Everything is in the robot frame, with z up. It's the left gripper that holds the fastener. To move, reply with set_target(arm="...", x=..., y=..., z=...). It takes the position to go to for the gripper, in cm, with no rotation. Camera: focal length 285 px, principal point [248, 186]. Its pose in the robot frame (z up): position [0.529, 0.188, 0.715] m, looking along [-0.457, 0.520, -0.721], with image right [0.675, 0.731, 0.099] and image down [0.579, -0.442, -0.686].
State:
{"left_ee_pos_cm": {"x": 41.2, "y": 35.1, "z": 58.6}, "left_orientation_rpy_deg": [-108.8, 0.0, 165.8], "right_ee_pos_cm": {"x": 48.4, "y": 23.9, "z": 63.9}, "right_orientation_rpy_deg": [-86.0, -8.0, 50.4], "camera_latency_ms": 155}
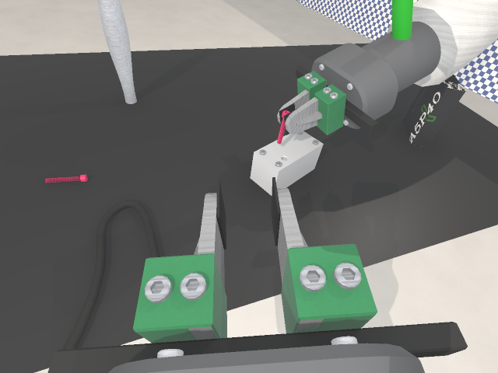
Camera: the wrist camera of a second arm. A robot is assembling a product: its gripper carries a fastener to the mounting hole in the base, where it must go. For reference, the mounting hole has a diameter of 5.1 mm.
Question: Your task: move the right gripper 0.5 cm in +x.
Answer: set_target(arm="right", x=48.9, y=23.9, z=63.9)
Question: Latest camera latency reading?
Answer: 155 ms
